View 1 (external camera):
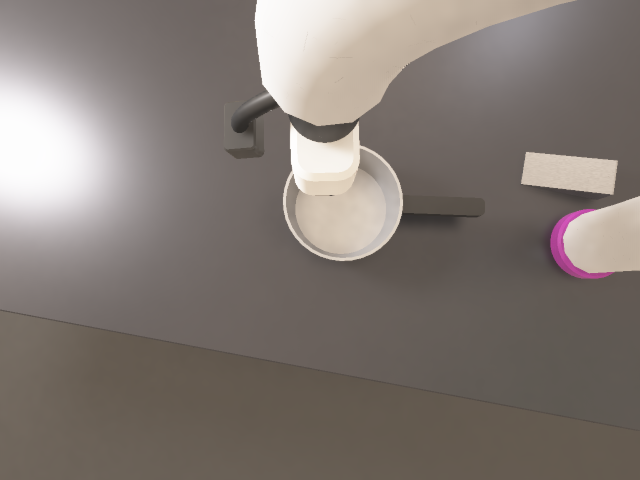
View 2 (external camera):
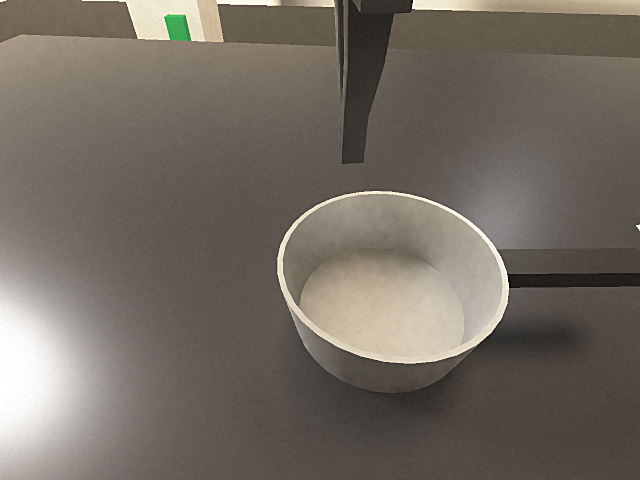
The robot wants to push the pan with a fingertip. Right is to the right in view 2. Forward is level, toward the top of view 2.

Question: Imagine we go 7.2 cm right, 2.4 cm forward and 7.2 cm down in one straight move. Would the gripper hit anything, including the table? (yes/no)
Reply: yes
